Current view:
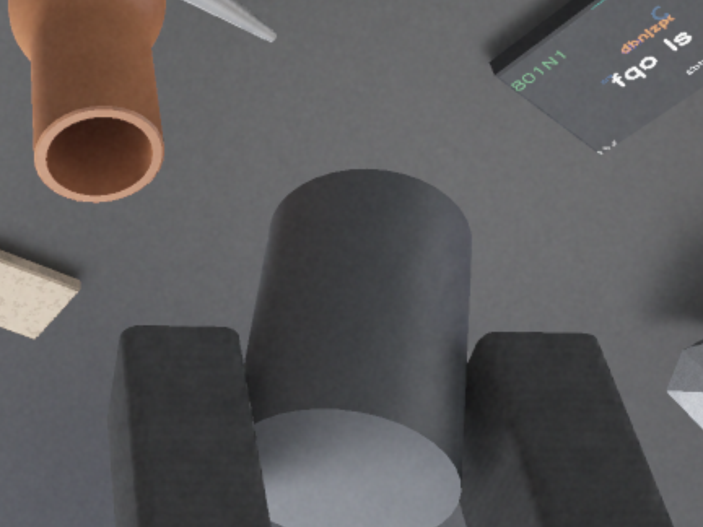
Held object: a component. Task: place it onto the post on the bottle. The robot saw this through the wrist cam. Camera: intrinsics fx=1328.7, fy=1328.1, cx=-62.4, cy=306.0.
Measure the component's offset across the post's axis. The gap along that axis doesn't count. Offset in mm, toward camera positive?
-9.9 mm
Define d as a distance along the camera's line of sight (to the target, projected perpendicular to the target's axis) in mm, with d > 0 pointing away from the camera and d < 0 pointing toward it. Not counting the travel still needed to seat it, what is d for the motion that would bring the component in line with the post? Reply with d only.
-9.9
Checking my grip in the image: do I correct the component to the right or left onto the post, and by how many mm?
Left, 26.7 mm
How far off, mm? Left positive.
-26.7 mm
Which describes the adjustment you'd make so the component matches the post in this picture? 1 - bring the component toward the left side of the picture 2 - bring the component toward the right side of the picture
1
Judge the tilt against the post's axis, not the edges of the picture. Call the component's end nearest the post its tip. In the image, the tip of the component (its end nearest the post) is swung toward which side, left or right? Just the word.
right
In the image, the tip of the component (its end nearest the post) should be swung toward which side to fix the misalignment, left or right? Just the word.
left
